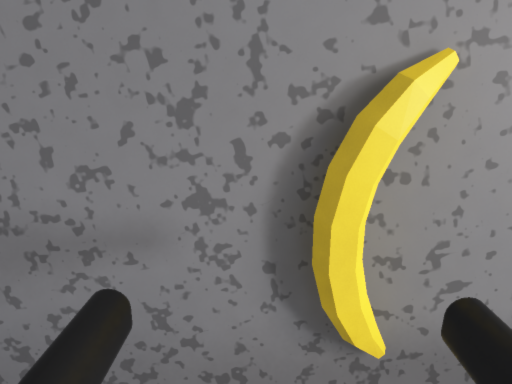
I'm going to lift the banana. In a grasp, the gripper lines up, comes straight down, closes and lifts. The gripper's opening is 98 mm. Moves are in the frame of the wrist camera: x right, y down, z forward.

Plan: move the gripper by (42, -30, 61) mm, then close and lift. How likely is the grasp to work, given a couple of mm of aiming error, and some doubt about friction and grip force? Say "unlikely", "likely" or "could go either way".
could go either way

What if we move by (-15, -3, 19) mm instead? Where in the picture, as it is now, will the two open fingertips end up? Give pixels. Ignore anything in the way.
(111, 288) and (374, 294)

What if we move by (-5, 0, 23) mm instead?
(139, 293) and (395, 299)
